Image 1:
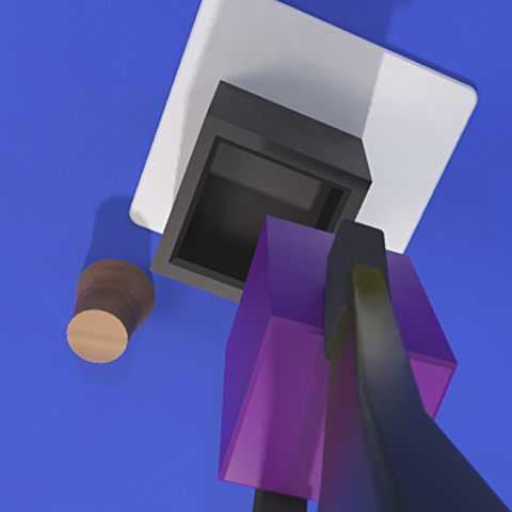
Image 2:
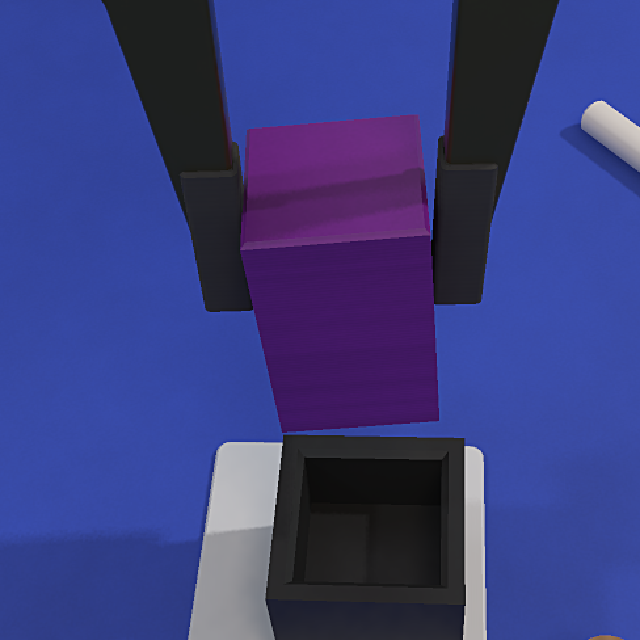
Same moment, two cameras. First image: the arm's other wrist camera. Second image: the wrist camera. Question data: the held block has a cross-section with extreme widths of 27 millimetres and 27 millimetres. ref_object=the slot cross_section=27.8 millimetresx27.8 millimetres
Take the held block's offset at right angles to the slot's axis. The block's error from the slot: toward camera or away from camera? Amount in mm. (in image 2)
Away from camera, 12.1 mm.

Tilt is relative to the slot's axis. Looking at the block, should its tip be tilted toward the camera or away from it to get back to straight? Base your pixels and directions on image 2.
away

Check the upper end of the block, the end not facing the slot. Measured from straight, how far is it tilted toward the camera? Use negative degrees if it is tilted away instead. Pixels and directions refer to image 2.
-2°

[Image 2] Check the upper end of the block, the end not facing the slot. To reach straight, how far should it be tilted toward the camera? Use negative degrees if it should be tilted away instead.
2°

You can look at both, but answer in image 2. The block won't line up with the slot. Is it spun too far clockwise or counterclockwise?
It's spun 5° too far counterclockwise.

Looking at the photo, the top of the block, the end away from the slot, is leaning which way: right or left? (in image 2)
left
